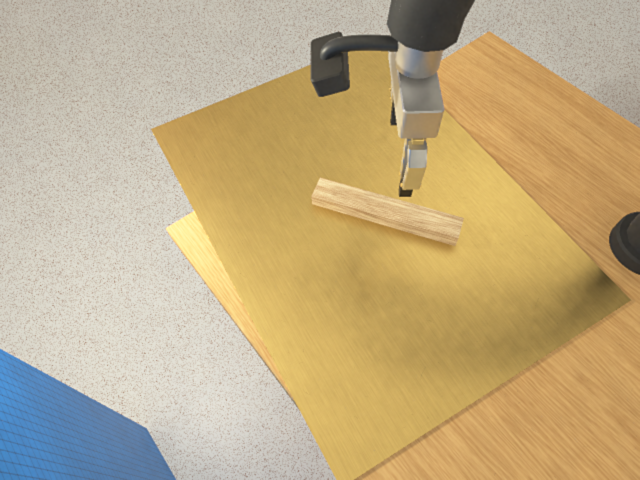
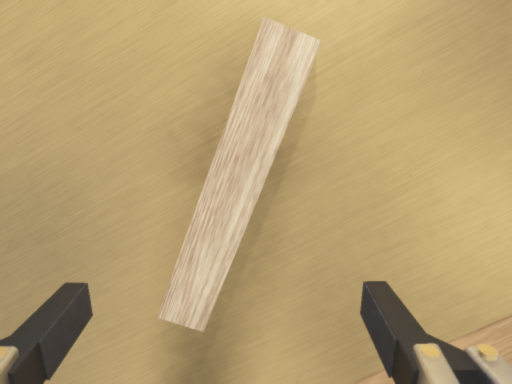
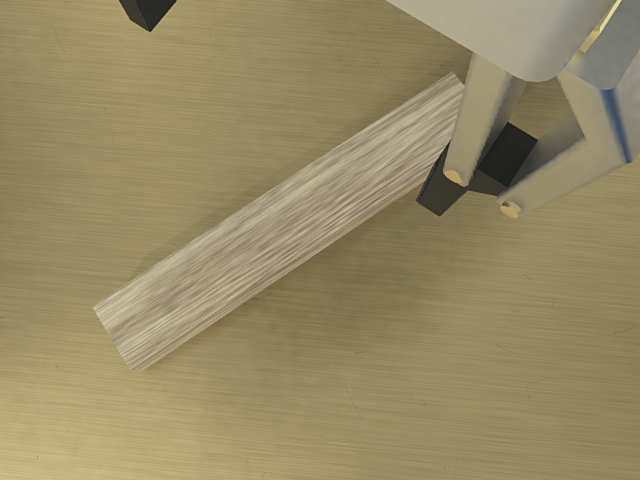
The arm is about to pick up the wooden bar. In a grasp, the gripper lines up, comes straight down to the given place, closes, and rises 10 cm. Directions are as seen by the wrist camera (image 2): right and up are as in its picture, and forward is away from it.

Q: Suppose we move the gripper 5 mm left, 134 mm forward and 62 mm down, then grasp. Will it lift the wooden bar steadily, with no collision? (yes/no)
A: no

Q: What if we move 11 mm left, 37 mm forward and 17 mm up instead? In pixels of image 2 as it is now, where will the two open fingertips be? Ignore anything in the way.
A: (103, 240) and (315, 239)

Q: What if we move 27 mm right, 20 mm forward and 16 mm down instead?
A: (176, 323) and (412, 321)
